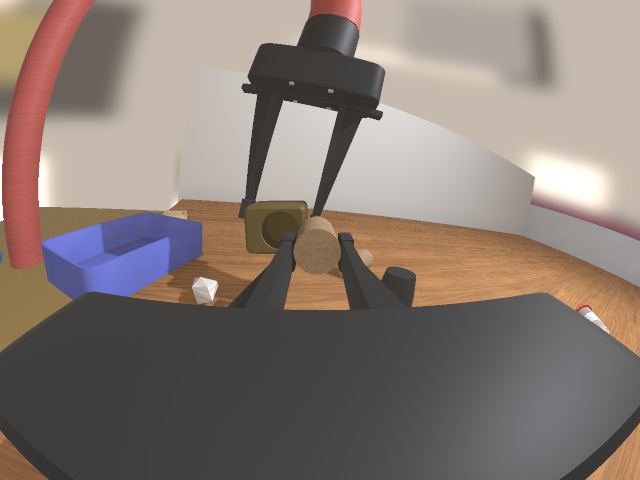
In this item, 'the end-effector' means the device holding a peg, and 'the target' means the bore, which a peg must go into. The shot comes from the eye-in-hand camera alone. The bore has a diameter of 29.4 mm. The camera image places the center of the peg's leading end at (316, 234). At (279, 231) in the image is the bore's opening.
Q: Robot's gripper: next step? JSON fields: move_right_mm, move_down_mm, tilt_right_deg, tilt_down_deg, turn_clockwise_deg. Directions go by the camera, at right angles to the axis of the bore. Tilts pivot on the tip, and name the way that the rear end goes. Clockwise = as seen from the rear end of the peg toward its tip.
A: {"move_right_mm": -28.1, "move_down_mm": -1.9, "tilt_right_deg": -1, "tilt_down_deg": 1, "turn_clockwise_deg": 0}
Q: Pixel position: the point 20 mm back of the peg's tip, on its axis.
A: (316, 240)
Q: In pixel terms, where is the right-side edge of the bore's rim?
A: (298, 230)
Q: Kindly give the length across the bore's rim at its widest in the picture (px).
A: 38
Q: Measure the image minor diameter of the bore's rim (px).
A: 37
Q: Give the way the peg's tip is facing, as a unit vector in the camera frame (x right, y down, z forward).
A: [-0.02, -0.23, 0.97]
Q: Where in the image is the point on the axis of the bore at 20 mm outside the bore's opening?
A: (275, 237)
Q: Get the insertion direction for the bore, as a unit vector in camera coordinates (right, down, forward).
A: [-0.01, -0.25, 0.97]
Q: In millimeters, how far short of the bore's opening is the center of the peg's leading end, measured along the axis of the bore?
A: Hard to tell when looking along the axis: roughly 0 to 13 mm. A side view would help.
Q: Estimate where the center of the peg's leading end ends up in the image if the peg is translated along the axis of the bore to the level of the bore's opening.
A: (316, 233)
